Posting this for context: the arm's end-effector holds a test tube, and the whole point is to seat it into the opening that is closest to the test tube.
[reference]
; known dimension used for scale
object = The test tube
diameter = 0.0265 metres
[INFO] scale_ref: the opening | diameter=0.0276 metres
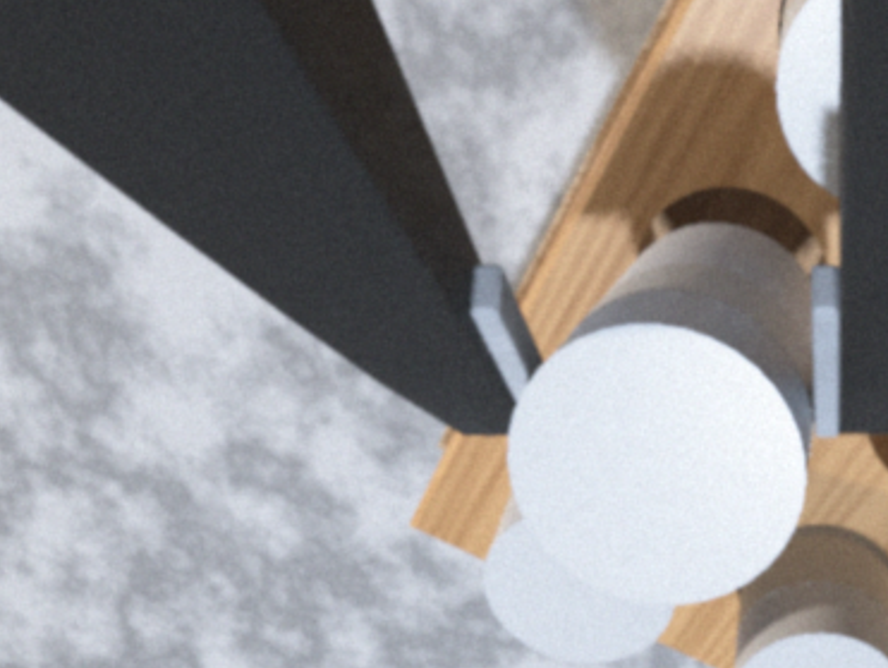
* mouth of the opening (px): [731, 283]
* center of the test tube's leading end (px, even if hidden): [721, 330]
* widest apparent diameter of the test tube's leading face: 193 px
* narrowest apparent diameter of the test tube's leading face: 181 px
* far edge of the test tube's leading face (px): [708, 418]
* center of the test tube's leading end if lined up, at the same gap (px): [722, 354]
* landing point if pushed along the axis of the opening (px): [731, 261]
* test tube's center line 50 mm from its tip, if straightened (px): [690, 549]
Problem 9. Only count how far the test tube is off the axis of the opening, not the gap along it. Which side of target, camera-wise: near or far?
Near.
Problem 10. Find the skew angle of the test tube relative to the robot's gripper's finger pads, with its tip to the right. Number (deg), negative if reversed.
2
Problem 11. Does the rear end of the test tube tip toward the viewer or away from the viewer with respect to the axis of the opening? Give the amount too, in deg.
toward, 10°
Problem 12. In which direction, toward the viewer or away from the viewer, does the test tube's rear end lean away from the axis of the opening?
toward
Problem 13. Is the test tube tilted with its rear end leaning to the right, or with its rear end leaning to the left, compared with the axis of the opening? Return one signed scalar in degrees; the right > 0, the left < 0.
-4
